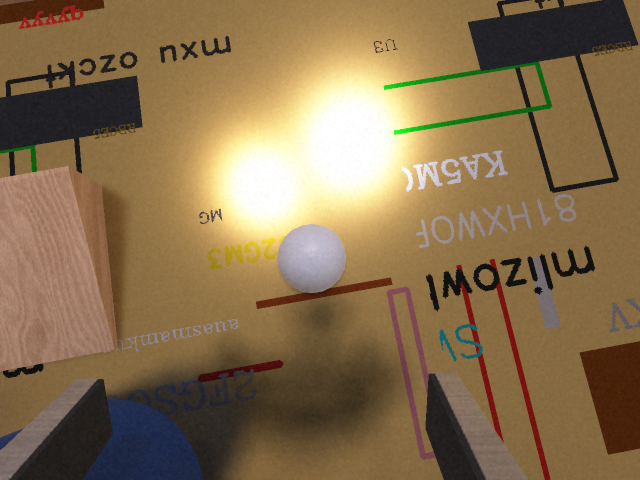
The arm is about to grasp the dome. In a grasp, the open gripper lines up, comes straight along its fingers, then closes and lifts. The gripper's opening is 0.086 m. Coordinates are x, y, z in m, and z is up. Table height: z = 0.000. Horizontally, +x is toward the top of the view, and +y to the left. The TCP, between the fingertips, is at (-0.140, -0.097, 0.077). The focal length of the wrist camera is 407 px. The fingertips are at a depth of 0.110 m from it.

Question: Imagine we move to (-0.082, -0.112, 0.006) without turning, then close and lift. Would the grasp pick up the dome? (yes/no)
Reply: yes

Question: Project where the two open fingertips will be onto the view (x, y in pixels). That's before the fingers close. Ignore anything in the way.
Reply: (228, 239) and (412, 236)
